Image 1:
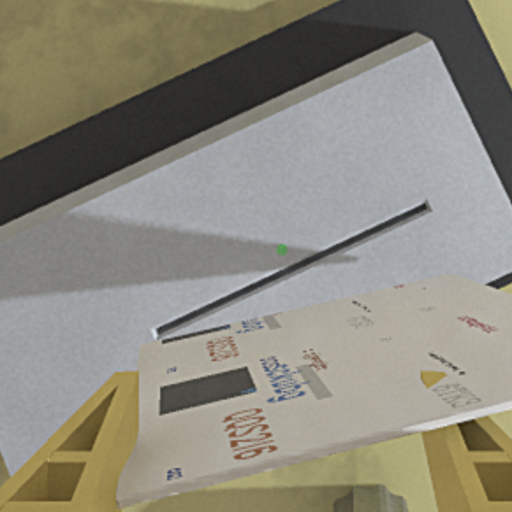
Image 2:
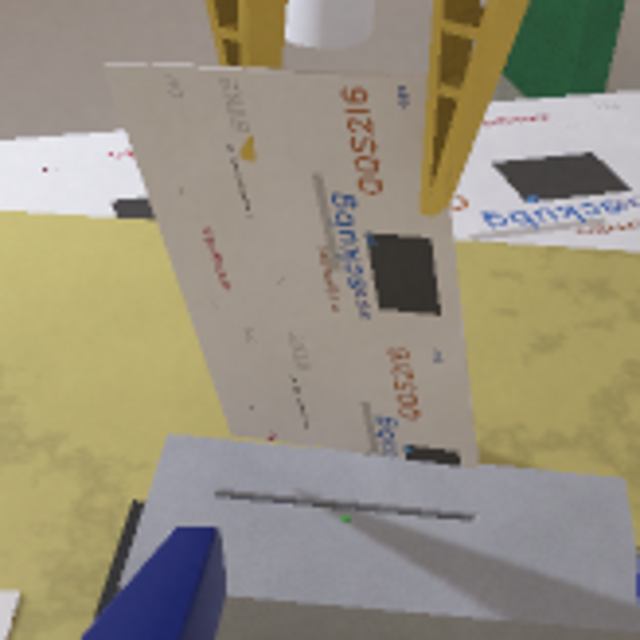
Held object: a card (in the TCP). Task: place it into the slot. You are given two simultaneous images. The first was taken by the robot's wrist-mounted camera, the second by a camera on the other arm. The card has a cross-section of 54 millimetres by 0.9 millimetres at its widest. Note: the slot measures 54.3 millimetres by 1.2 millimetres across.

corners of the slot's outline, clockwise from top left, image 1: [159, 327], [420, 205], [422, 212], [162, 334]
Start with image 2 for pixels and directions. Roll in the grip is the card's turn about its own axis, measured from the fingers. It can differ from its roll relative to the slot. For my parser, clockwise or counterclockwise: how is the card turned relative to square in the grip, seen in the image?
counterclockwise
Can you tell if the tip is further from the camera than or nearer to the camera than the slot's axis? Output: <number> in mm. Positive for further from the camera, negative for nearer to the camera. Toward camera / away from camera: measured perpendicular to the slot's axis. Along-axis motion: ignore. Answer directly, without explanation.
4
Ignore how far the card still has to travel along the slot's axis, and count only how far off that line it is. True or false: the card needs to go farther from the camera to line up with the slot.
False
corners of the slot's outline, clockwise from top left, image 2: [223, 491], [470, 514], [470, 519], [222, 495]
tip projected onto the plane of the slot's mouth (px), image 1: [301, 290]
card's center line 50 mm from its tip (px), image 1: [348, 361]
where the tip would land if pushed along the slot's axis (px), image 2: [348, 491]
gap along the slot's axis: 12 mm
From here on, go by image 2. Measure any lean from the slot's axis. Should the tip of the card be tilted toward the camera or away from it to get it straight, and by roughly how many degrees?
Toward the camera, 5°
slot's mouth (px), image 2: [347, 505]
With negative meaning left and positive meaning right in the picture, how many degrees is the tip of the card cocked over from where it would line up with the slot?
12°
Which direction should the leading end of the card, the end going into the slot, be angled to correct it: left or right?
left
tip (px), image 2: [351, 450]
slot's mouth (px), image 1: [291, 269]
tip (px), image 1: [299, 310]
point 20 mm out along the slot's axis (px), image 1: [286, 303]
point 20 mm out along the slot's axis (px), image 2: [353, 435]
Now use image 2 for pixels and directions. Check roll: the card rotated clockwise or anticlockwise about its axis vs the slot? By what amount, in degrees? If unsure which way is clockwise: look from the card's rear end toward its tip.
clockwise, 14 deg
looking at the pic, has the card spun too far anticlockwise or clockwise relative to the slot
clockwise
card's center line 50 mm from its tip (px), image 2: [306, 259]
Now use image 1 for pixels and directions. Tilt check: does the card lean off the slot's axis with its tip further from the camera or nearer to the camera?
further
